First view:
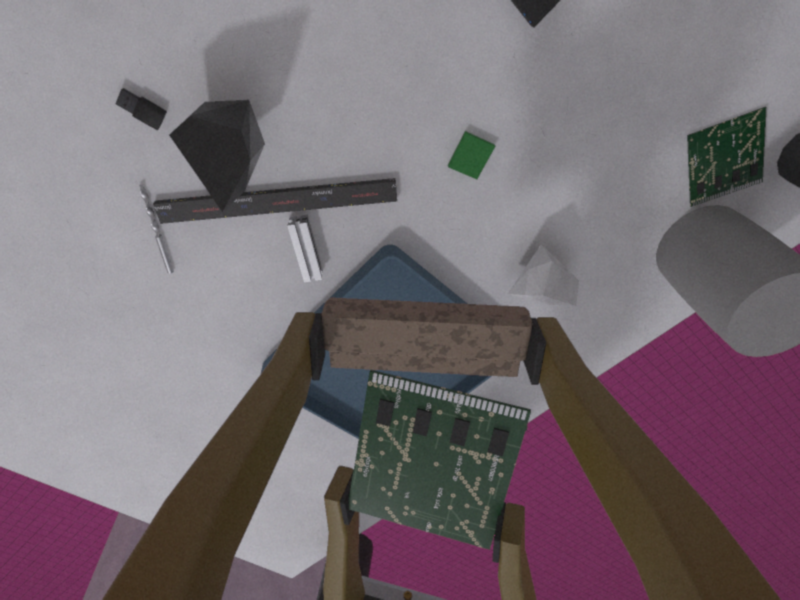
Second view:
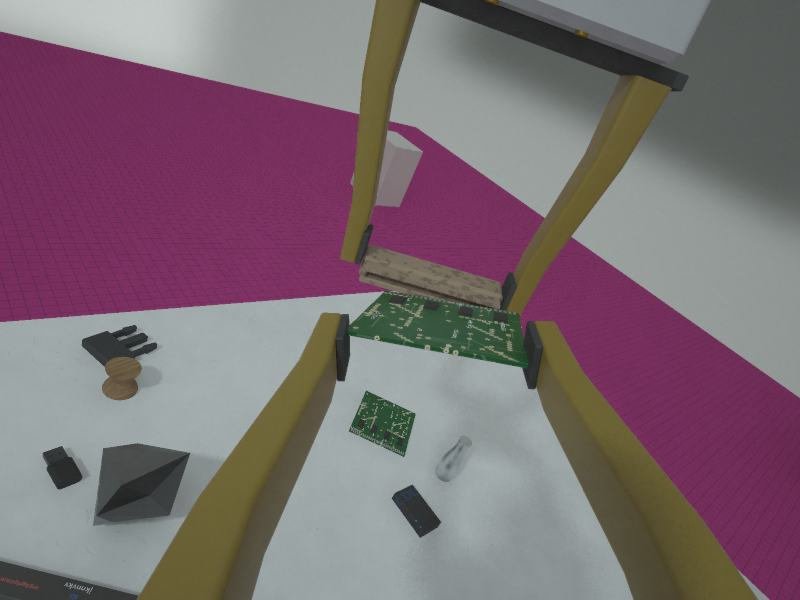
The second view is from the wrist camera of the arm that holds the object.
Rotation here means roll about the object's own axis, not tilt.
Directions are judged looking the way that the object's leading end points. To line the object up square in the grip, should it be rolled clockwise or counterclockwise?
counterclockwise
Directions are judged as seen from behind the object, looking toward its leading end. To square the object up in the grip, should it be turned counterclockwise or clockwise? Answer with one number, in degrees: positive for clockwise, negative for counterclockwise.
-6
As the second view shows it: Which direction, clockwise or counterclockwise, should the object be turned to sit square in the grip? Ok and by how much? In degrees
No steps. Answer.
counterclockwise, 6°
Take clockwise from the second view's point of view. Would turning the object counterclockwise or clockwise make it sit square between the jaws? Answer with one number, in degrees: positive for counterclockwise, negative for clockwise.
+6
